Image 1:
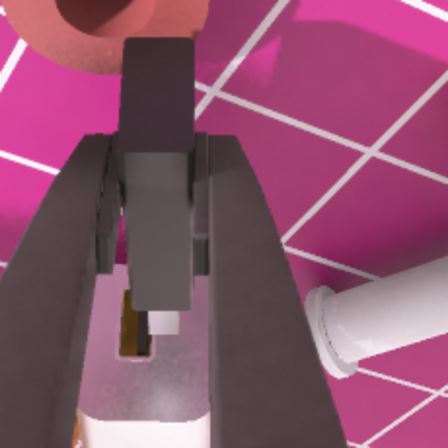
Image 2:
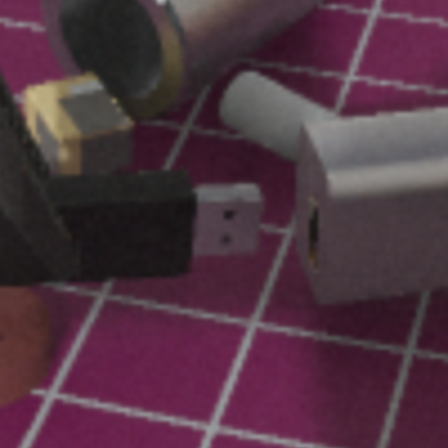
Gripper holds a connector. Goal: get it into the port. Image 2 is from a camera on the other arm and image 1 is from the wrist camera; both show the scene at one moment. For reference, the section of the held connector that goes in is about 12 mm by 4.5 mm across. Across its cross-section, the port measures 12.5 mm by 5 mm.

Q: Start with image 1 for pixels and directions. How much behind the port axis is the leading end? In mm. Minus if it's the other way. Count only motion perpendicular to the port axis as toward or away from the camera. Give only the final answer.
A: -1.8
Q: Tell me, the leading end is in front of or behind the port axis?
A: In front
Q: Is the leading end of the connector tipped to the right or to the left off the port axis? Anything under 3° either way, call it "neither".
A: neither
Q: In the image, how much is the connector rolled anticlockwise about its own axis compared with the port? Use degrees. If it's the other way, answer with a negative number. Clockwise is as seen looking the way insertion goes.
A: 0.1
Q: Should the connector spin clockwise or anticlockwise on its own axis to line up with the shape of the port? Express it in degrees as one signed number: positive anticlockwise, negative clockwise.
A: -0.1
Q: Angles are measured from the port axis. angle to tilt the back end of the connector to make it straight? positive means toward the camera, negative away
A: -3.8°
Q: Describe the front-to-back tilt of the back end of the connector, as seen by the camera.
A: Leaning toward the camera
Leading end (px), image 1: (164, 300)
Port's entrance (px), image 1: (136, 323)
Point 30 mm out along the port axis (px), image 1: (131, 206)
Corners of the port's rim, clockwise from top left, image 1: (123, 289), (153, 290), (150, 357), (118, 357)
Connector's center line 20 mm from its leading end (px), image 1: (162, 227)
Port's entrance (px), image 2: (313, 235)
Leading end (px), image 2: (256, 218)
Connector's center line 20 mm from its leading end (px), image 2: (143, 225)
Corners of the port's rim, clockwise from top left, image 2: (311, 197), (318, 214), (315, 271), (308, 254)
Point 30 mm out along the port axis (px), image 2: (142, 254)
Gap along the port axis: 9.0 mm
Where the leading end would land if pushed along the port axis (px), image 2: (307, 212)
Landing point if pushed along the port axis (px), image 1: (165, 331)
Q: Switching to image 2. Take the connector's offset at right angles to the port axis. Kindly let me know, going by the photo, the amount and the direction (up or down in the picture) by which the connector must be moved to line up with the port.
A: Down, 4.1 mm
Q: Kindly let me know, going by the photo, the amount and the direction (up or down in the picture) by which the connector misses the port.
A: Up, 4.1 mm
